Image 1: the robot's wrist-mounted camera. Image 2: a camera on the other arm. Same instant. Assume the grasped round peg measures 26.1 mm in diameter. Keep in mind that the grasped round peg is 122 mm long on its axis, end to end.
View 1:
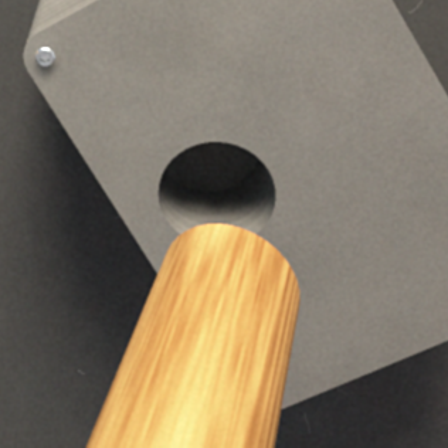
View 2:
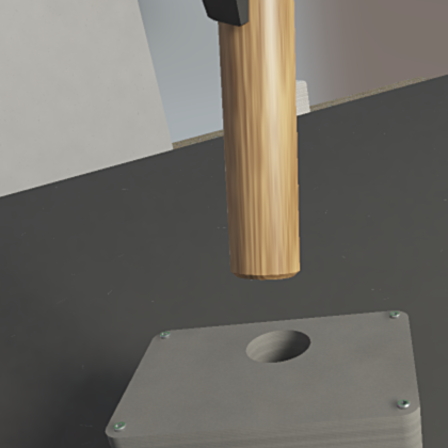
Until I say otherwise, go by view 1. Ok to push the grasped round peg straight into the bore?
Not yet. Swing the grasped round peg's rear end 17° right, pivoting on its tip. Then push it straight in.
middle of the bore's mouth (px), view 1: (216, 194)
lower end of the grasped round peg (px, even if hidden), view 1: (231, 277)
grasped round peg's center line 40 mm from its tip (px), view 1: (184, 437)
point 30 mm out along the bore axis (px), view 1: (231, 275)
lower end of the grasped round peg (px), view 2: (265, 275)
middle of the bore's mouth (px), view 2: (278, 345)
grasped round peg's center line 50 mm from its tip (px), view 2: (260, 135)
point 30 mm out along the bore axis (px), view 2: (265, 277)
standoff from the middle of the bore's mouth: 31.0 mm
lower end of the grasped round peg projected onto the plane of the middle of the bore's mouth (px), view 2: (278, 345)
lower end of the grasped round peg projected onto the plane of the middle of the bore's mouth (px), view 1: (216, 194)
